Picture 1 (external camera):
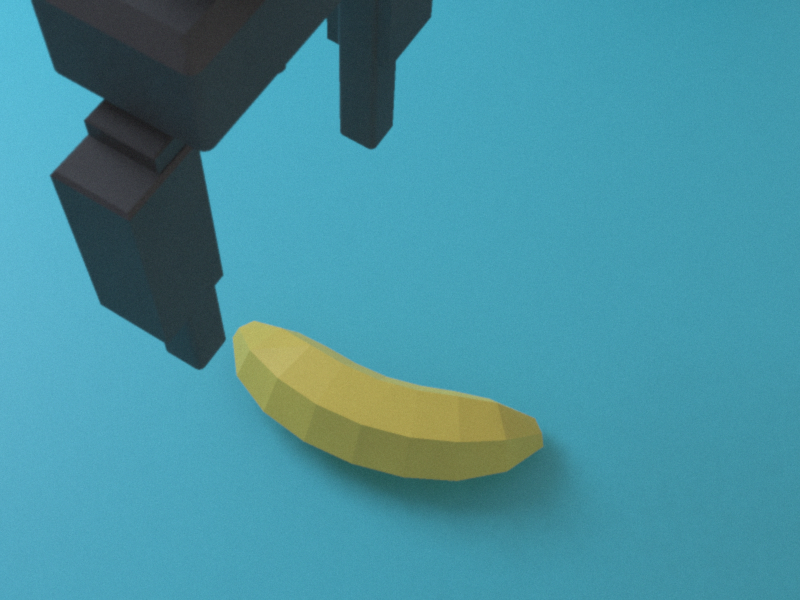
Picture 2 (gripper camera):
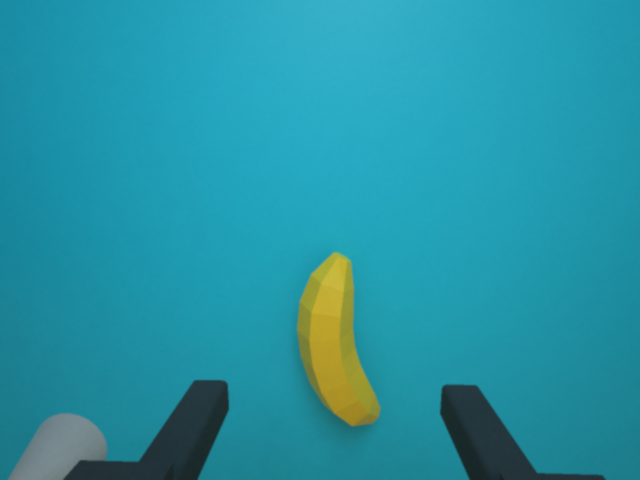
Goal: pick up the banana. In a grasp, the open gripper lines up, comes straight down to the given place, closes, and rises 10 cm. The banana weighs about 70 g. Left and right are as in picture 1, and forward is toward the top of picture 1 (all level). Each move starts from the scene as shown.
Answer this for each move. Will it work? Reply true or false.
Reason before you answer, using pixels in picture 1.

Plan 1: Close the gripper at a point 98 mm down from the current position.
Open fingertips: (239, 454) and (354, 297)
Their height above the table: 9 mm
Way in: clear.
The fingers overlap it by 21 mm from their tips.
Width at the pads: 34 mm
Once gripped, the pads press on it about 5° from head-on.
Weight: about 70 g
Center of mass: (374, 409), 31 mm horizontally from the middle of where it's gripped
The pads can hold that.
Answer: true

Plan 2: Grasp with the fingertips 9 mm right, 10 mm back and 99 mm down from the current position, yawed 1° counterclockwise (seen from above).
Open fingertips: (264, 483) and (376, 321)
Their height above the table: 9 mm
Way in: clear.
The fingers overlap it by 22 mm from their tips.
Width at the pads: 35 mm
Once gripped, the pads press on it about 5° from head-on.
Weight: about 70 g
Center of mass: (374, 409), 17 mm horizontally from the middle of where it's gripped
The pads can hold that.
Answer: true
